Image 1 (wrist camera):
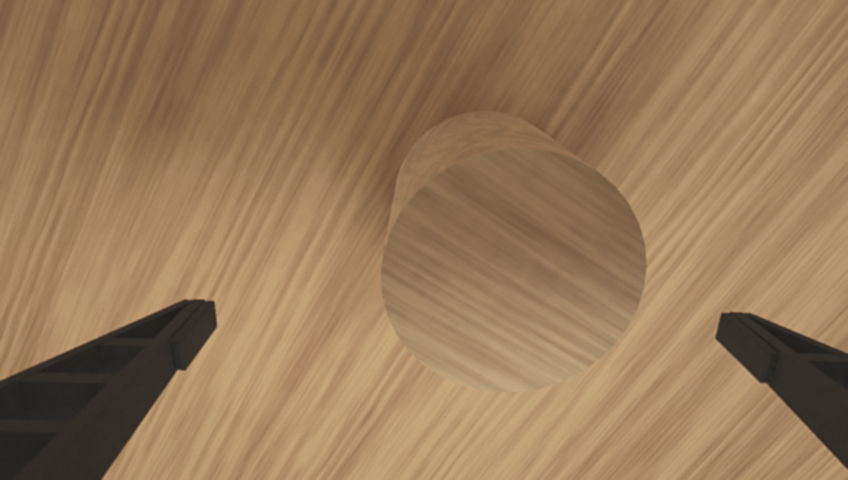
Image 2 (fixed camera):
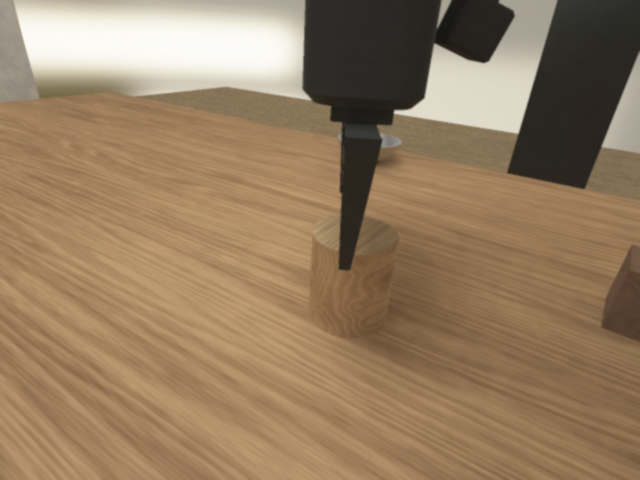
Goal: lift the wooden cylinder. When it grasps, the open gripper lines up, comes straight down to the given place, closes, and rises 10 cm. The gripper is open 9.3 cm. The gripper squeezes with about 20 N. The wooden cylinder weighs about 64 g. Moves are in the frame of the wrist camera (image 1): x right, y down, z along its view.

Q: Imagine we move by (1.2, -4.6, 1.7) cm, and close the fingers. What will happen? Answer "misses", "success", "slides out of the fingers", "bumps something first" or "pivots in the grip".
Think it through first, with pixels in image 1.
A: Open fingertips: (301, 90) and (728, 102)
Their height above the table: 2.7 cm
Way in: clear.
Between the pads: nothing. They close 0.3 cm to the side of it.
Answer: misses

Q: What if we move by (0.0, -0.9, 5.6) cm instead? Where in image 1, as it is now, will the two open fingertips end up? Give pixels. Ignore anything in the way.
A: (291, 255) and (612, 263)

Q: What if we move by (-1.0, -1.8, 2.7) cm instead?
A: (218, 219) and (613, 229)
